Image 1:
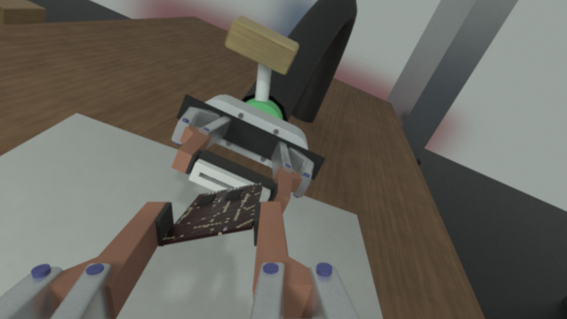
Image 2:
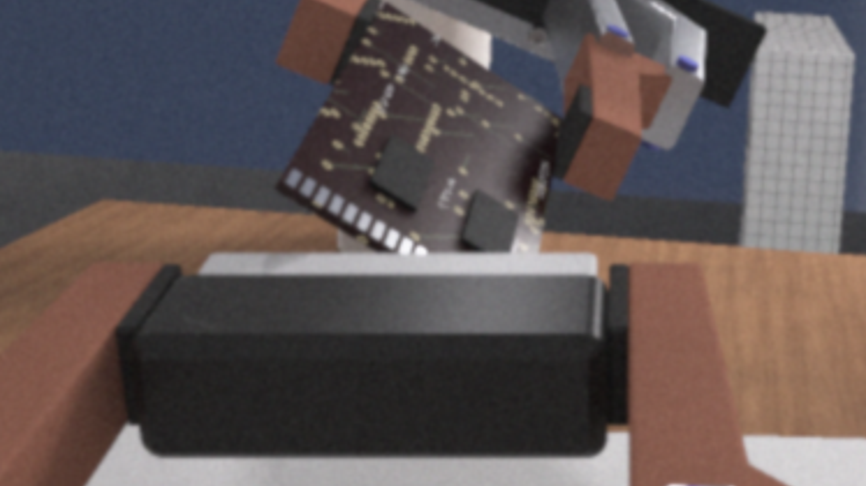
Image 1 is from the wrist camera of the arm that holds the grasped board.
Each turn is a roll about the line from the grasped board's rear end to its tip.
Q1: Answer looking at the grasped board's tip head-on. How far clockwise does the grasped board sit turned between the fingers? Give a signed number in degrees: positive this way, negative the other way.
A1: +11

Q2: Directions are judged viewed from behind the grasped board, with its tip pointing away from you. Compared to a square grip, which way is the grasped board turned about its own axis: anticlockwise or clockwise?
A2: anticlockwise

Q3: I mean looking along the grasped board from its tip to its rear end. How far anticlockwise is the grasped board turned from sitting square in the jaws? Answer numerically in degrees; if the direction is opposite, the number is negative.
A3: -11
